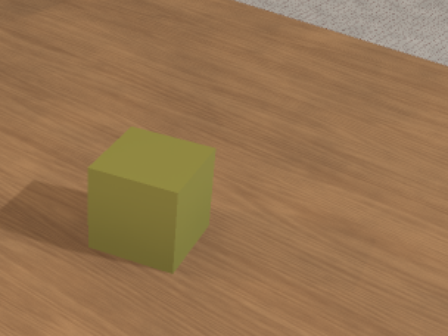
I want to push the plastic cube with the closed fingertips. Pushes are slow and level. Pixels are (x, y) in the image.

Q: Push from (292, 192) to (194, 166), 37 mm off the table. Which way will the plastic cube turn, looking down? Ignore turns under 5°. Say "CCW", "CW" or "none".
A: CCW
